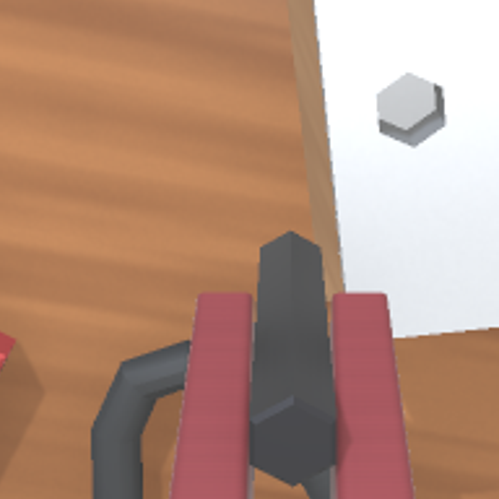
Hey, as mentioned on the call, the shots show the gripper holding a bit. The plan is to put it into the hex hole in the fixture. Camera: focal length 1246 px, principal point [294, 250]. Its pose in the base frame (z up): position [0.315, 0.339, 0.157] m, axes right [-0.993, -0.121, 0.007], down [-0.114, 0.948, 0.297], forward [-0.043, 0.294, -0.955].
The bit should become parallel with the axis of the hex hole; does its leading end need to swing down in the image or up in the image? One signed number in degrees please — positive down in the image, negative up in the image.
0

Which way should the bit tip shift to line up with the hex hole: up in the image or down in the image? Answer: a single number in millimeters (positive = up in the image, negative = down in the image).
16

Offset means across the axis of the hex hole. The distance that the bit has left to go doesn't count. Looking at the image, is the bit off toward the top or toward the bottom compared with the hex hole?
It's off toward the bottom of the image.

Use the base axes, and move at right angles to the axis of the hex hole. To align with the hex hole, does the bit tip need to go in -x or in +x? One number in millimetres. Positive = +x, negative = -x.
-11

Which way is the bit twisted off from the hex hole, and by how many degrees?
Clockwise, 7°

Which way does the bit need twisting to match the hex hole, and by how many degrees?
Counterclockwise, 7°

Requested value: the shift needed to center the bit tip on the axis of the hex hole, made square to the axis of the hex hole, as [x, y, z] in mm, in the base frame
[-10.6, -17.8, 0.0]

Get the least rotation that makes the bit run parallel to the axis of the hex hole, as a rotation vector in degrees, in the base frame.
[0, 0, 0]

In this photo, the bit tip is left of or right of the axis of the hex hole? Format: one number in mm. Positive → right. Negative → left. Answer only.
-13

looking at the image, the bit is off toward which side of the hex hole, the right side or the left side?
the left side

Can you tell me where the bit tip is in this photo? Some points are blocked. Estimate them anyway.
[290, 262]

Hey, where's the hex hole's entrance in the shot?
[411, 110]

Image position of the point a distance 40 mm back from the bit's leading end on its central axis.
[292, 421]

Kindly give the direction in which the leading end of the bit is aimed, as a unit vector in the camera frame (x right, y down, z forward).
[-0.01, -0.30, 0.95]

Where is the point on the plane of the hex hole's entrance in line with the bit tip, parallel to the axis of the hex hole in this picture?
[290, 258]

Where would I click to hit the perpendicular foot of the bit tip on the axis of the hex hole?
[412, 112]
